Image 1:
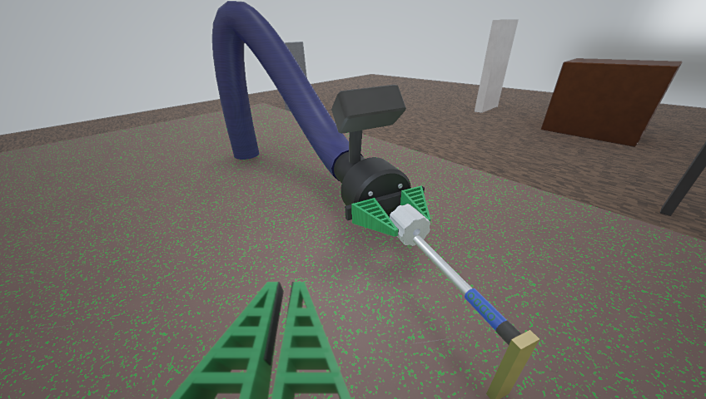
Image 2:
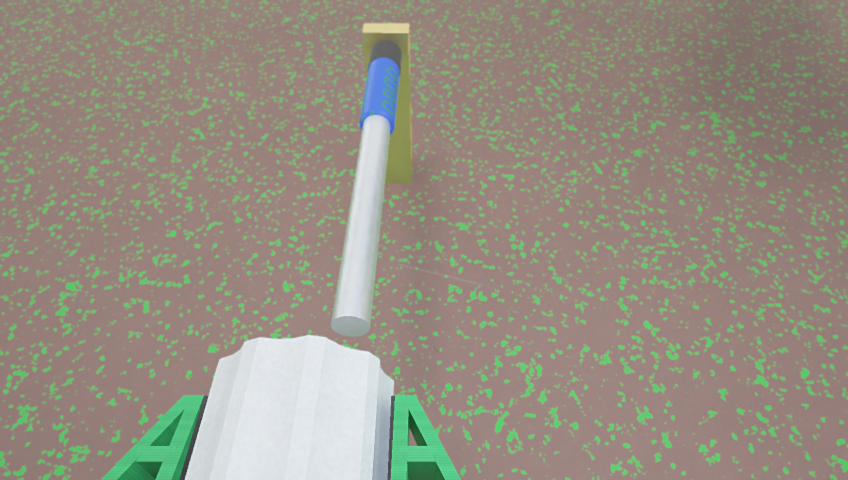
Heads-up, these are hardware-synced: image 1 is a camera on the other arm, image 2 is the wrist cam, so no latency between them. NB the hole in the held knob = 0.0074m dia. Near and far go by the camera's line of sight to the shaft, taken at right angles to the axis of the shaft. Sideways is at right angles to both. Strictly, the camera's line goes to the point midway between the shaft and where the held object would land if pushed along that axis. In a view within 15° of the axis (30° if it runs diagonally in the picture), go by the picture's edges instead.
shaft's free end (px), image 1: (416, 239)
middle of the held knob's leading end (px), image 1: (416, 232)
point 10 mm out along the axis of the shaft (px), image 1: (410, 232)
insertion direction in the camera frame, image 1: [0.38, 0.47, -0.80]
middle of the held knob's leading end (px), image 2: (307, 379)
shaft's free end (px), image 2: (350, 326)
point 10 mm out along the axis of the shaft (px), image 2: (343, 376)
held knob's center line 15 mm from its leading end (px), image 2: (293, 468)
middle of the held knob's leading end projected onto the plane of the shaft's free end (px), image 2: (316, 331)
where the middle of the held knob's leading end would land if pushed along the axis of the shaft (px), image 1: (423, 238)

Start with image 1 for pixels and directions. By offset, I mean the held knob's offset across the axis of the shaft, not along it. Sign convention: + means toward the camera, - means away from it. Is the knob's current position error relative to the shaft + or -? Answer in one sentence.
The error is -.

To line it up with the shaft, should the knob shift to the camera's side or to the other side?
the camera's side

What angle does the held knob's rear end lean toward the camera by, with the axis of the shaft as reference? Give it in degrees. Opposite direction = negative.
1

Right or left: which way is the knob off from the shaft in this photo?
It's off to the right.

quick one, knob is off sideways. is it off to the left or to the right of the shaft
to the right

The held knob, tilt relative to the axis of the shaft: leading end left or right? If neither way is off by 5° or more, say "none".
none

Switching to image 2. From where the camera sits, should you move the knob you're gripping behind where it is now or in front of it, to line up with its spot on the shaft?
In front
